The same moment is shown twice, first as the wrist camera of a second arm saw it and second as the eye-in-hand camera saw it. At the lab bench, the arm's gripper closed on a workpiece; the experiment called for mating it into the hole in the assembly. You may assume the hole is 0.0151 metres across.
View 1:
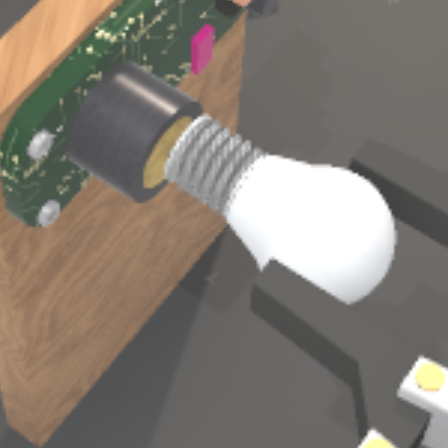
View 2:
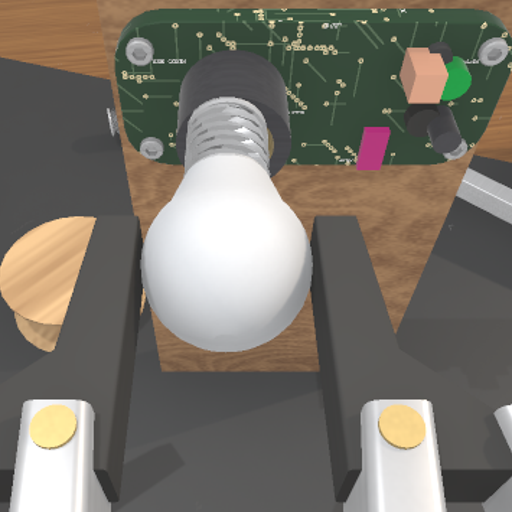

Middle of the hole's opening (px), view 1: (167, 152)
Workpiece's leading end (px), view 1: (185, 146)
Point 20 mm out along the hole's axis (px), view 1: (257, 208)
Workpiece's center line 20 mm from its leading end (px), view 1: (278, 207)
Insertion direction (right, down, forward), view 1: [-0.82, -0.50, 0.28]
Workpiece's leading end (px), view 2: (227, 128)
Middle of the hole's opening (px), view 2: (233, 147)
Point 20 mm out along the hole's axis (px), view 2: (234, 225)
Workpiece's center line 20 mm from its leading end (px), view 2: (226, 216)
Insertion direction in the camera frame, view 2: [0.00, -0.79, 0.61]
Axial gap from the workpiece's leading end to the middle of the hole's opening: 5 mm
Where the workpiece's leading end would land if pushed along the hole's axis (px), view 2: (227, 110)
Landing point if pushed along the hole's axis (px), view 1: (163, 132)
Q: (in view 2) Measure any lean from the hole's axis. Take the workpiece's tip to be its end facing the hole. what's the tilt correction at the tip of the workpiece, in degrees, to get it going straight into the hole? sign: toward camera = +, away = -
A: -3°
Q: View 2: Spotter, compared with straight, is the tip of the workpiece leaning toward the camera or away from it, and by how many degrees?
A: Toward the camera, 3°
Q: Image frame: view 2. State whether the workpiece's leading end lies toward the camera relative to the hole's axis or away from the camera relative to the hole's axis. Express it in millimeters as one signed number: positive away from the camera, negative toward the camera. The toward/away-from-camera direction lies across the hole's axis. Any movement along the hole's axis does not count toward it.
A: -8
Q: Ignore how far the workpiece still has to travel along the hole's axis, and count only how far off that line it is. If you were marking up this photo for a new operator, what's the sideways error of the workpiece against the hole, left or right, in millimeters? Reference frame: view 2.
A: Left, 1 mm
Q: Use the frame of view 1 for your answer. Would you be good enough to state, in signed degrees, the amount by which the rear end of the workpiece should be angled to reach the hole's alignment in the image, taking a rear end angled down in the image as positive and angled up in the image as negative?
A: -2°
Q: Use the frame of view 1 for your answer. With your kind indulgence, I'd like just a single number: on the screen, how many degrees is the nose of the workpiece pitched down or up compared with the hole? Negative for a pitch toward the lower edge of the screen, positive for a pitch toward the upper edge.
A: +2°
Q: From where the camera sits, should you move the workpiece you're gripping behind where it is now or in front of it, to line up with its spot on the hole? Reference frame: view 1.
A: Behind
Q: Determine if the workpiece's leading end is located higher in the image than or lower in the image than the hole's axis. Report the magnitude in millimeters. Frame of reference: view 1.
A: 3 mm higher
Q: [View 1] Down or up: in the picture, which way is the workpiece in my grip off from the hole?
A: up
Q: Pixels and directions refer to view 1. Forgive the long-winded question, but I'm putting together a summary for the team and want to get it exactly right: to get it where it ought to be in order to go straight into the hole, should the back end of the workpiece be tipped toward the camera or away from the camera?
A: Toward
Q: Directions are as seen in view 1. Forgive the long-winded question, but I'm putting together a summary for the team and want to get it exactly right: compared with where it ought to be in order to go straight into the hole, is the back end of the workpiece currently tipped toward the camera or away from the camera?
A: Away
